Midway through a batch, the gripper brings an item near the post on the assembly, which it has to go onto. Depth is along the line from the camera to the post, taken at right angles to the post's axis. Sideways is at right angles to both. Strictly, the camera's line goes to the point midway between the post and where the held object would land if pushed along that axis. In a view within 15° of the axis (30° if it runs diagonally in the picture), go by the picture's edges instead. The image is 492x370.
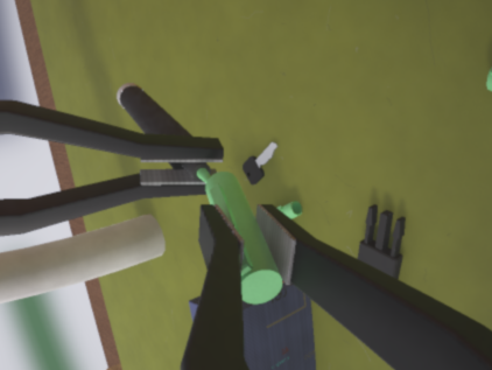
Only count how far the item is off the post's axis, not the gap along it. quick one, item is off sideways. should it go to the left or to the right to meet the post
to the left
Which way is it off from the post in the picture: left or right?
Right
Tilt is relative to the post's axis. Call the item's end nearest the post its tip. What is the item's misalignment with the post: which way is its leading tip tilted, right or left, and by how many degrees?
Right, 11 degrees
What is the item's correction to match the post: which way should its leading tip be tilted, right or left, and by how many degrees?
Left, 11 degrees
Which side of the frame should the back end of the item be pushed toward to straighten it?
Right
